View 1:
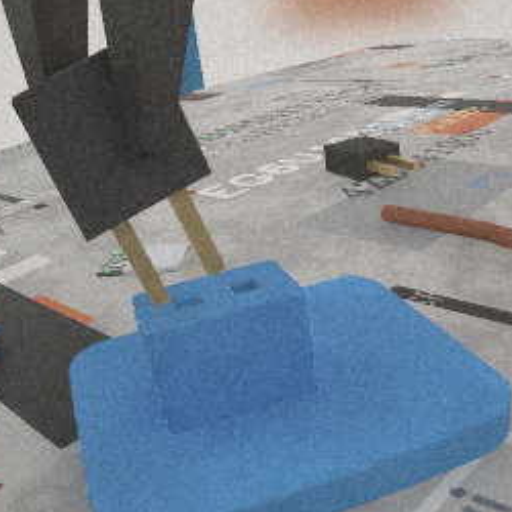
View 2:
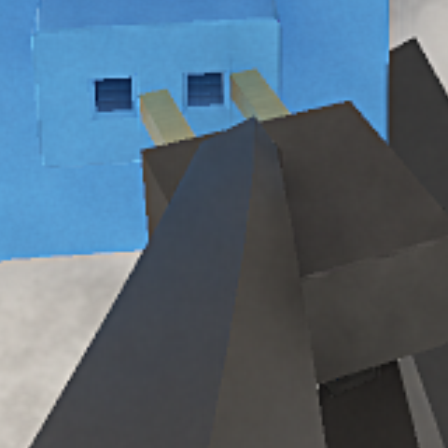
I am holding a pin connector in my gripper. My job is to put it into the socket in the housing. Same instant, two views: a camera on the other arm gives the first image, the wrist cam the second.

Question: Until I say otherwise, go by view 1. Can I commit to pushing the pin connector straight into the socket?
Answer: Not yet. Swing the pin connector's tail end 16° to the right, pivoting on its leading end. Shift the pin connector 4.7 mm to the right and 2.8 mm away from the viewer. Then guide it straight in.

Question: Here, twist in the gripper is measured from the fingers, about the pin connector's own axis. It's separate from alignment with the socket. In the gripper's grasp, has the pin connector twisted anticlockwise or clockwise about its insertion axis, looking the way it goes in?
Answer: Clockwise

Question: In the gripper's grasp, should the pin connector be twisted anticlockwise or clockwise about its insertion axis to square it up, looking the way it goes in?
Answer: Anticlockwise

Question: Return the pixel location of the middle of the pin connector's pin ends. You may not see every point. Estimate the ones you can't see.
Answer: (188, 285)

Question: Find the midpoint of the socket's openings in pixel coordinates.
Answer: (214, 293)

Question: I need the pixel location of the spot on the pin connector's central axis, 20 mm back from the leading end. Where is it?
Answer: (141, 196)

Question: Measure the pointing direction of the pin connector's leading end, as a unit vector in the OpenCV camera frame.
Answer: [0.39, 0.82, 0.42]

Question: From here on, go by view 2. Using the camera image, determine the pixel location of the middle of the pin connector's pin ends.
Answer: (199, 93)

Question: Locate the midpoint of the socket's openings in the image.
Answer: (159, 94)

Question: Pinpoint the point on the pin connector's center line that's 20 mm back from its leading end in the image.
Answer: (252, 176)

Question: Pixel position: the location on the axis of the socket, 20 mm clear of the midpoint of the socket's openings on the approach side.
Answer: (160, 177)

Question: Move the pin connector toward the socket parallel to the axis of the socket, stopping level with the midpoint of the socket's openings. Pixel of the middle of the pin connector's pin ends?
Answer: (198, 79)

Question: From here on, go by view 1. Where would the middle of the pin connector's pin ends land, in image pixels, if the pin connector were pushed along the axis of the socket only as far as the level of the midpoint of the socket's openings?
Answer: (192, 303)

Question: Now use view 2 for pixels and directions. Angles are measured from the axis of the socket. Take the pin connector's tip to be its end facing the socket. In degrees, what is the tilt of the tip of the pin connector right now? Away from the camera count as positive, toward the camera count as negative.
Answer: -2°

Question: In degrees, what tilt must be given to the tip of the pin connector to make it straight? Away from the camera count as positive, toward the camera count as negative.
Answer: +2°

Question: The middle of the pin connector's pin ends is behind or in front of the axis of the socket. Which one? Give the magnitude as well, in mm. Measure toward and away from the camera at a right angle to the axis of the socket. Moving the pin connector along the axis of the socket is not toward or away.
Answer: 2.0 mm in front

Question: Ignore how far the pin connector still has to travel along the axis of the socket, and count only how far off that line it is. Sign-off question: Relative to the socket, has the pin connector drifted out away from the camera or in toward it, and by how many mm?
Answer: In toward the camera, 2.0 mm
